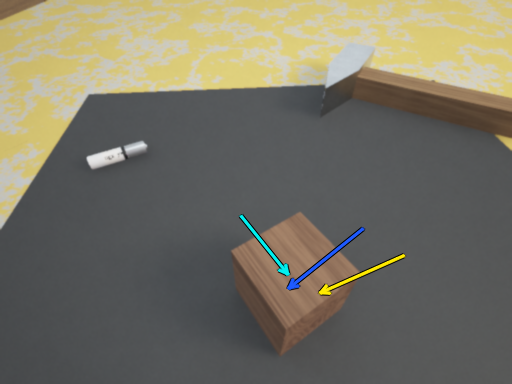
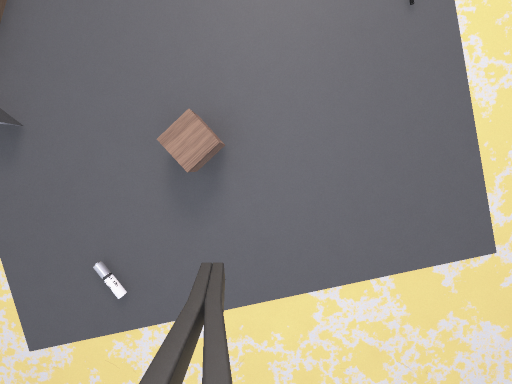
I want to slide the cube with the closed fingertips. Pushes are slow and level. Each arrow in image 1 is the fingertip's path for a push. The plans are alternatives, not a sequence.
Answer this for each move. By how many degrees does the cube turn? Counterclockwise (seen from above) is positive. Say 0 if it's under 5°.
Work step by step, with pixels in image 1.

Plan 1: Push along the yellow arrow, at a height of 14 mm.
Center of mass: [290, 282]
Path: [403, 255] to [320, 292]
Looking along the push, its line passes 9 mm left of the center of mass.
Pushing on the left turns it clockwise.
Answer: -30

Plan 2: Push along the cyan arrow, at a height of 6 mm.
Center of mass: [290, 282]
Path: [241, 216] to [287, 273]
Looking along the push, its line passes 7 mm left of the center of mass.
Pushing on the left turns it clockwise.
Answer: -19
